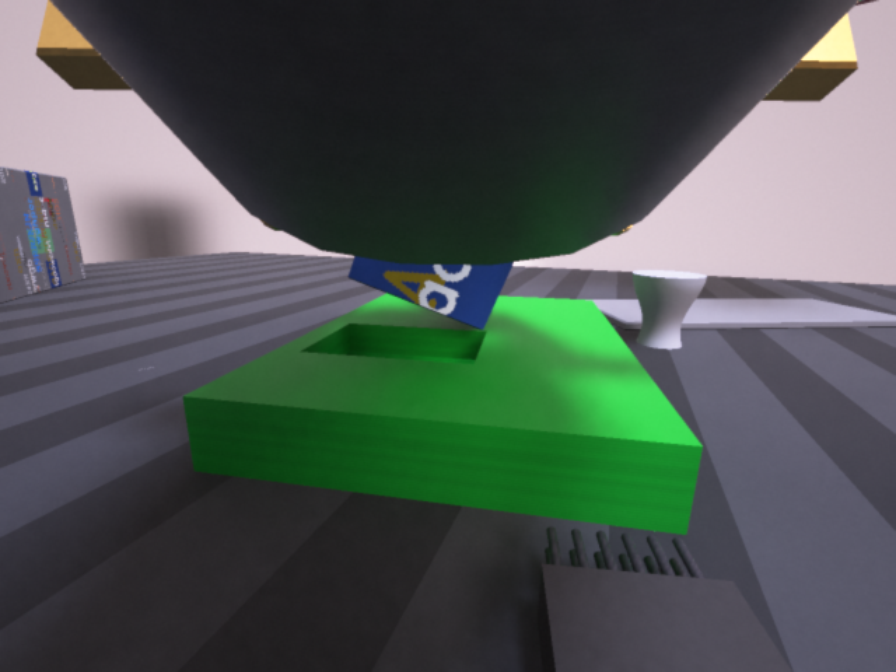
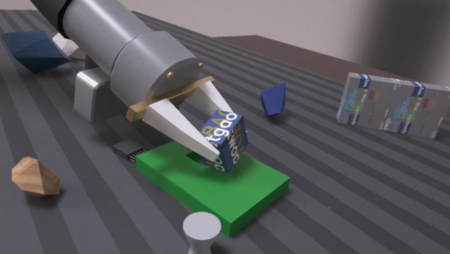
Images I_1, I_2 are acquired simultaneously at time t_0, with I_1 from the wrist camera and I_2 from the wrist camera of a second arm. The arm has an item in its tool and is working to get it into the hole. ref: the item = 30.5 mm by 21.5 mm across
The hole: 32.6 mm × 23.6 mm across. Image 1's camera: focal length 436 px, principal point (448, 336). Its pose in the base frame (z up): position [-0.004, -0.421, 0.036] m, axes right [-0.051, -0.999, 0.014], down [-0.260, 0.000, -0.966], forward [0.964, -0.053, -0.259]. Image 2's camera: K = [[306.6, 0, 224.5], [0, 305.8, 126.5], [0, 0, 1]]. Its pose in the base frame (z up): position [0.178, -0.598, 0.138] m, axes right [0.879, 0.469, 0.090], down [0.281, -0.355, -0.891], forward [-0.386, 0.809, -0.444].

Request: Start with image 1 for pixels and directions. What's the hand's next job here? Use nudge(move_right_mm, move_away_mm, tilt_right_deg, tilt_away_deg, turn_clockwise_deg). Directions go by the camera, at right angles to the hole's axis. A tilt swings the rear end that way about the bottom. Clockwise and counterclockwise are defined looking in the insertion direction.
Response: nudge(-4.0, -15.0, -21, 8, 11)
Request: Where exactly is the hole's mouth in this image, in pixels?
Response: (402, 340)
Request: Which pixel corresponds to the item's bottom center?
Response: (420, 292)
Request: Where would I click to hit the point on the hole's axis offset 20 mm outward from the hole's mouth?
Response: (400, 240)
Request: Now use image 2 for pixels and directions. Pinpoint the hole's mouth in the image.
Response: (210, 154)
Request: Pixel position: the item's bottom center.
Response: (226, 154)
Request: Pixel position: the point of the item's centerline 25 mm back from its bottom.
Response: (220, 129)
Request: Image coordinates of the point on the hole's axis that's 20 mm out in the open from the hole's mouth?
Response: (212, 131)
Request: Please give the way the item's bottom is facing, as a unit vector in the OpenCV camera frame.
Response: [0.18, 0.73, 0.66]
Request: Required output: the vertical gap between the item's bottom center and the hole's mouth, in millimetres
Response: 7 mm
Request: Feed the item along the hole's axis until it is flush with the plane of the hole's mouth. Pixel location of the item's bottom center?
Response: (225, 162)
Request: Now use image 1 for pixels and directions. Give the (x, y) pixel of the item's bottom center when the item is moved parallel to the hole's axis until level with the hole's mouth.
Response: (420, 323)
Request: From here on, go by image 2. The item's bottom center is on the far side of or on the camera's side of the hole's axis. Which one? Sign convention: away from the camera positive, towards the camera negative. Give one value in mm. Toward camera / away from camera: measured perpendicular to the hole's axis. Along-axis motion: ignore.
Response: -10
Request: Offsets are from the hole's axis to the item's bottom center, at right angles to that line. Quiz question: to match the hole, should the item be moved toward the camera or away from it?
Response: Away from it
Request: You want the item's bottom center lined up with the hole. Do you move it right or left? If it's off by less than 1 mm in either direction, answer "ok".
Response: Left
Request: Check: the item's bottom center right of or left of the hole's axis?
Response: Right
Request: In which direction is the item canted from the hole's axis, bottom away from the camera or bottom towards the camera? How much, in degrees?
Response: Away, 16.3°
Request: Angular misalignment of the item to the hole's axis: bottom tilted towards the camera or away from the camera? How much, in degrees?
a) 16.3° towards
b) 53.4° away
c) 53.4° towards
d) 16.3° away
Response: d
